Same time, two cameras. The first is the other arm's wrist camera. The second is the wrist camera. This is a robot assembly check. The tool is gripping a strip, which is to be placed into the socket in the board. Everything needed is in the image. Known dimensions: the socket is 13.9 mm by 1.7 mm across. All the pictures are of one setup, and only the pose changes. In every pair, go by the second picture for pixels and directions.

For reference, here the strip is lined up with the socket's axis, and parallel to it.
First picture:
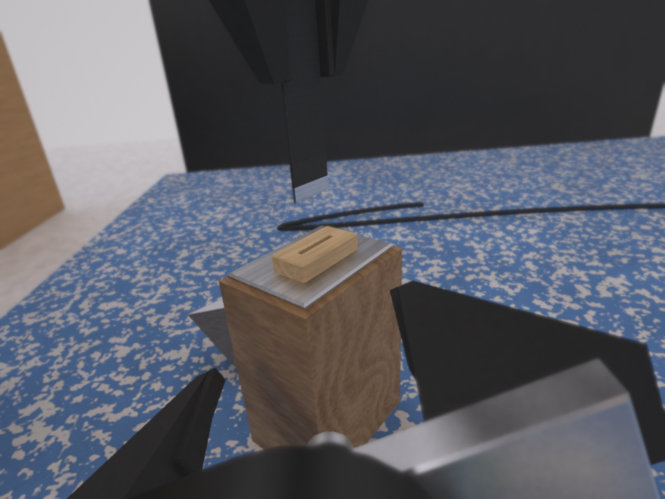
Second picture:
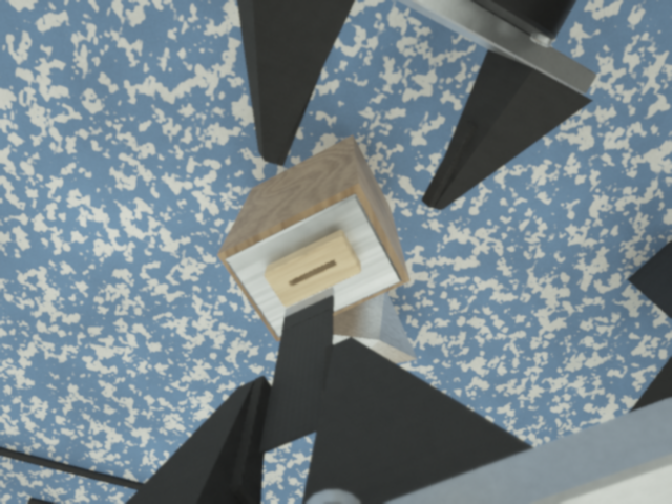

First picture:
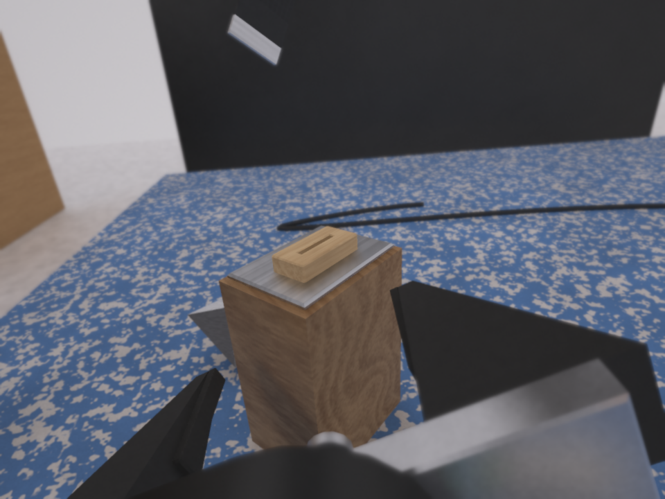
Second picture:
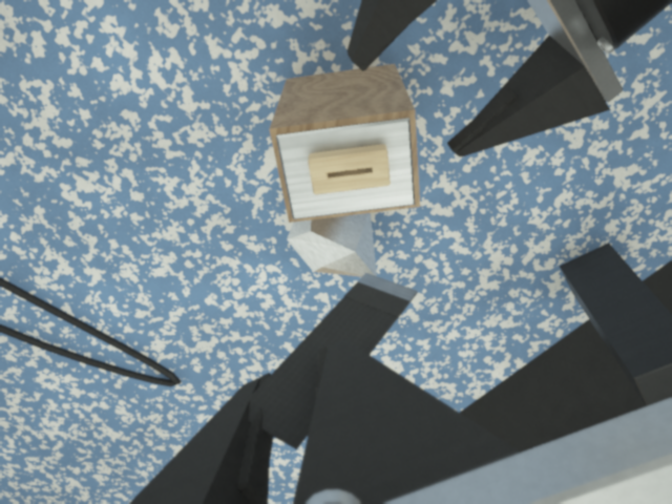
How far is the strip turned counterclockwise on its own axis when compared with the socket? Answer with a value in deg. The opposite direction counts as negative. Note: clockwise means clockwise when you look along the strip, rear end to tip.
-7.8
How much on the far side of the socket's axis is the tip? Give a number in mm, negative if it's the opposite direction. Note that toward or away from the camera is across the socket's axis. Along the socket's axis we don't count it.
+7
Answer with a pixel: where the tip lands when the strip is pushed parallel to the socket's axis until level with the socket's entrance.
[376, 191]
